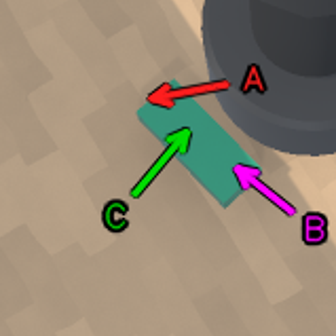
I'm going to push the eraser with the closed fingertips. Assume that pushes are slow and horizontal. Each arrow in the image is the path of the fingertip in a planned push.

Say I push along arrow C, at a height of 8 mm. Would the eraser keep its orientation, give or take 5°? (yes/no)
no
